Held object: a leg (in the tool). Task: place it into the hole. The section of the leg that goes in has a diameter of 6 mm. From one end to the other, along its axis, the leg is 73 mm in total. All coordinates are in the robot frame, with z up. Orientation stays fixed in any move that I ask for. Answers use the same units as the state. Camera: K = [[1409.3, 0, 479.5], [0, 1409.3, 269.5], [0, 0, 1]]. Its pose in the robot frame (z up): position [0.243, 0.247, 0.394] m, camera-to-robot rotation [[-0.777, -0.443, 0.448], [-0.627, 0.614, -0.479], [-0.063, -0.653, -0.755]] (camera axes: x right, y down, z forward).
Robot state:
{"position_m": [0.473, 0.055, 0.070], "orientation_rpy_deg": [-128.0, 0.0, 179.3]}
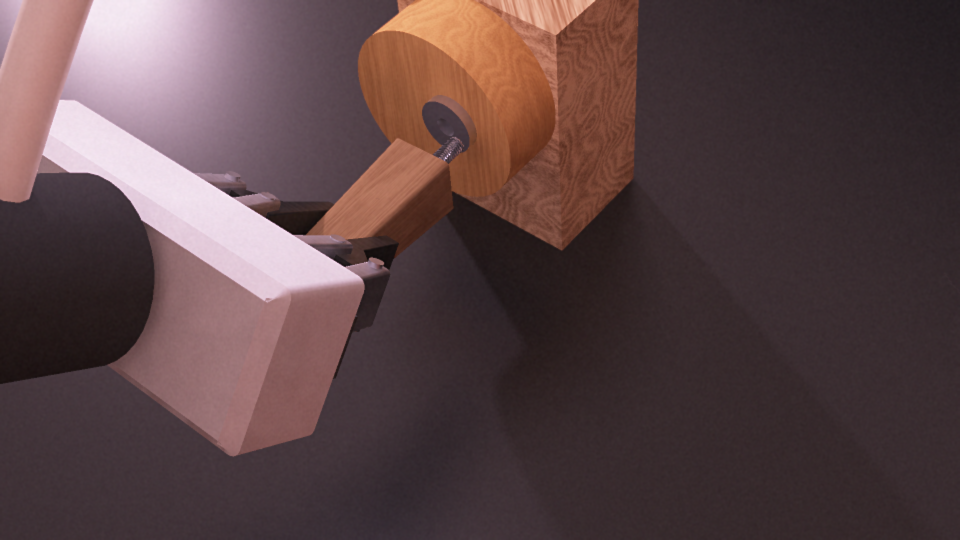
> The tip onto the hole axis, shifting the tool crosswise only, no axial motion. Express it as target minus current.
[0.008, 0.000, 0.000]
